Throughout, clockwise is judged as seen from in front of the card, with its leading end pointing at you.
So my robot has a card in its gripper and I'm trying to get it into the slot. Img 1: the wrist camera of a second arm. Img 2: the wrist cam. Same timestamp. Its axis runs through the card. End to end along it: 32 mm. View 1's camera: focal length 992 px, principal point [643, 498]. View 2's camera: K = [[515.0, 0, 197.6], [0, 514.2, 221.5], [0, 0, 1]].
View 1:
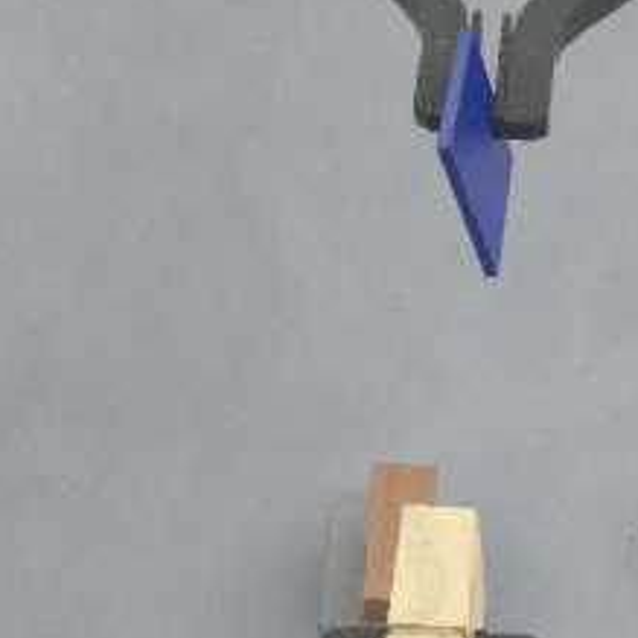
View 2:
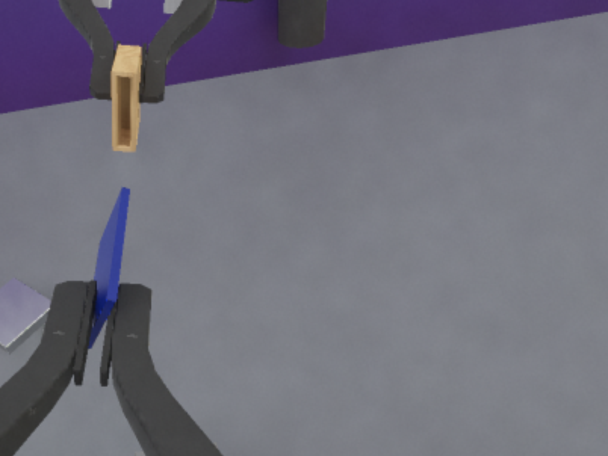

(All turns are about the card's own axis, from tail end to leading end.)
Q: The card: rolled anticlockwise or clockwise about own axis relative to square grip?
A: Anticlockwise
